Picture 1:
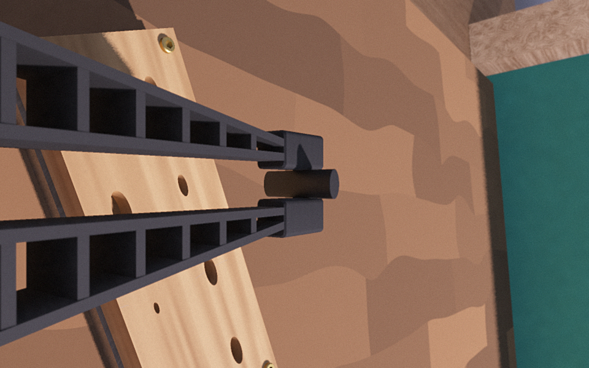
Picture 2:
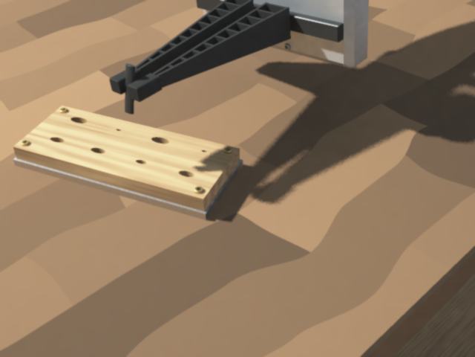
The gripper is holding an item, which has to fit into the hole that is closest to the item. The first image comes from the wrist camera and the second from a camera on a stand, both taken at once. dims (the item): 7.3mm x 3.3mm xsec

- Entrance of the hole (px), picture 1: (183, 185)
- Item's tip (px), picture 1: (268, 183)
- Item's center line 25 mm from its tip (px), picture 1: (327, 183)
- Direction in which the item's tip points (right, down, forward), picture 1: [-0.62, 0.00, 0.79]
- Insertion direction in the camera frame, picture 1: [-0.81, 0.10, 0.59]
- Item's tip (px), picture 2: (129, 112)
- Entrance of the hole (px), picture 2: (141, 161)
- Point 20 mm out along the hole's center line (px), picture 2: (137, 134)
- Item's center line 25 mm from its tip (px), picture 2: (130, 69)
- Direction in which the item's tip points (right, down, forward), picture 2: [-0.09, 0.91, 0.40]
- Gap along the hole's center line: 34.9 mm
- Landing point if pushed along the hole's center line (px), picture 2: (136, 160)
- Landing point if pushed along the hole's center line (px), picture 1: (186, 194)
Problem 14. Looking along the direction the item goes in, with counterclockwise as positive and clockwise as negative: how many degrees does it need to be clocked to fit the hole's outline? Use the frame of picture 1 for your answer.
19°
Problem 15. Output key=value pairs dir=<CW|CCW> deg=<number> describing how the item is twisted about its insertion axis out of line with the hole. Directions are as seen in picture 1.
dir=CW deg=19
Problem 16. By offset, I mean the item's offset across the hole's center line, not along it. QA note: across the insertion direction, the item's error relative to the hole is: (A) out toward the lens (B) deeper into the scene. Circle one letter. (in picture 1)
B
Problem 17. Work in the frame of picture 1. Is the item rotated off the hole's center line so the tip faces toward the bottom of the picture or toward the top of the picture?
Up
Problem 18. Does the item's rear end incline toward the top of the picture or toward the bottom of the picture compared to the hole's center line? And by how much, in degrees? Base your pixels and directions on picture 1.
Down, 4°
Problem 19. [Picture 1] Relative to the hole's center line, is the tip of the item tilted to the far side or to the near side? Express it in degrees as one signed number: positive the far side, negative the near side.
+16
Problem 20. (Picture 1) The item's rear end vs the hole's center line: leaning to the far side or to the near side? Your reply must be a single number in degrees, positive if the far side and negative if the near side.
-16
